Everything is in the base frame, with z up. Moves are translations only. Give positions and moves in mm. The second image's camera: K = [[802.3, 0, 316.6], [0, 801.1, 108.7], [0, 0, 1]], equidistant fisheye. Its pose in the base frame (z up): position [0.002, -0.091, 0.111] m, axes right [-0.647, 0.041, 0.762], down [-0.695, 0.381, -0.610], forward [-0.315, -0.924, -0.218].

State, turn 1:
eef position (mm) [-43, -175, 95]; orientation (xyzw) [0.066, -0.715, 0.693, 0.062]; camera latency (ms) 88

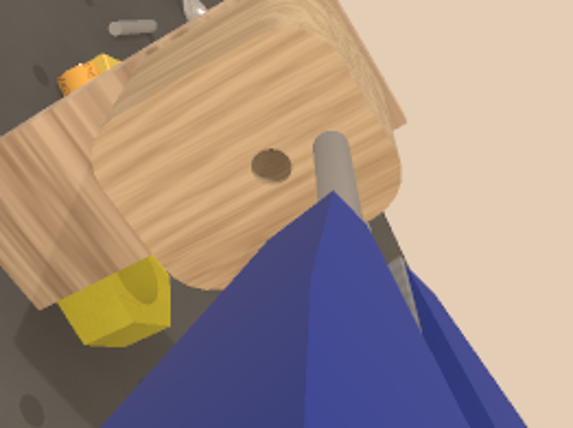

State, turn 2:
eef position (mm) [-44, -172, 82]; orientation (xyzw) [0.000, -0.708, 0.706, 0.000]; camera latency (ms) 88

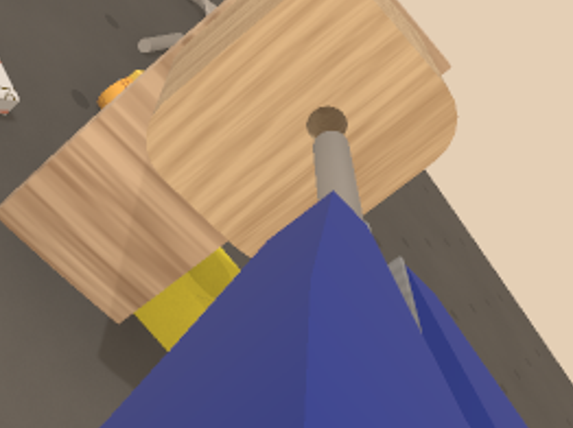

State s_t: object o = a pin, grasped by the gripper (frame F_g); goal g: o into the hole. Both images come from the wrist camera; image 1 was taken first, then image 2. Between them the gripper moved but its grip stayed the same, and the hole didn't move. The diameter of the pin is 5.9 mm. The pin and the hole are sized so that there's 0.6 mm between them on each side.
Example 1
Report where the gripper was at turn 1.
[-43, -175, 95]
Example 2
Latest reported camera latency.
88 ms
